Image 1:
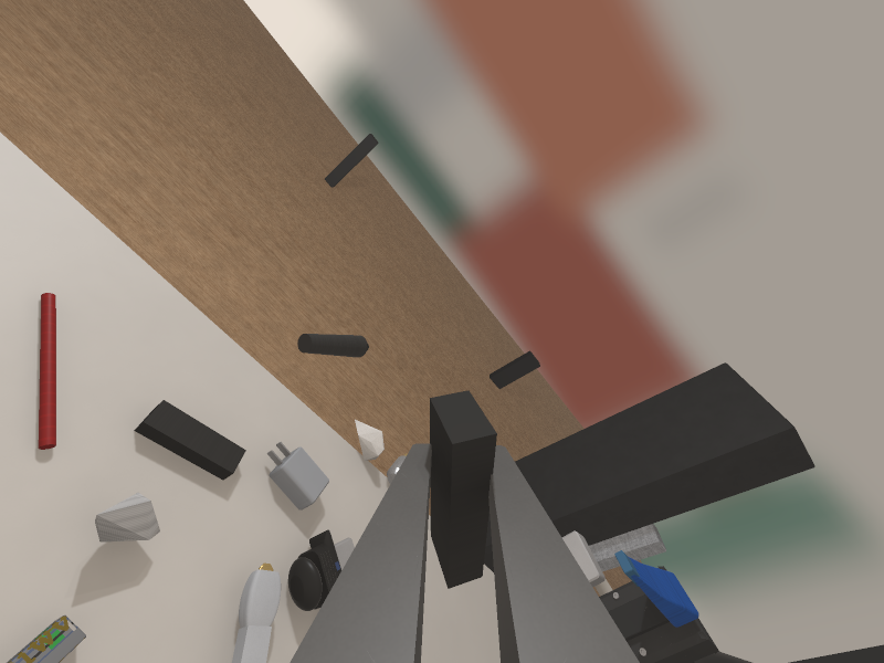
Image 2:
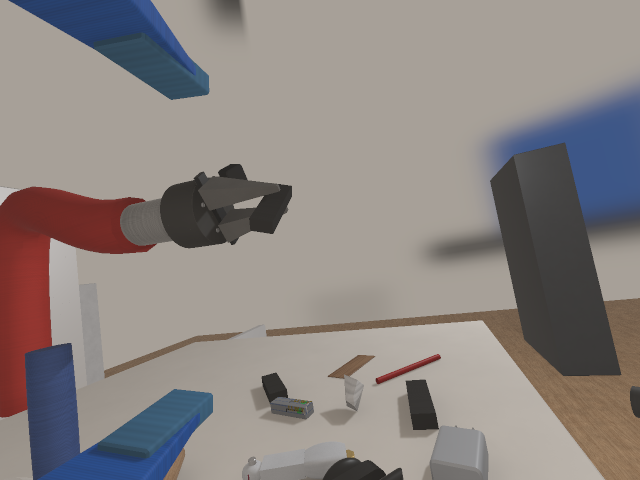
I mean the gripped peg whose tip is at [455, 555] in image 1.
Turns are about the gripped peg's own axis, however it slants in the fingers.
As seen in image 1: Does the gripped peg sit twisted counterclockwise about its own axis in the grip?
yes
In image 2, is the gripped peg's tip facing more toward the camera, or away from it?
toward
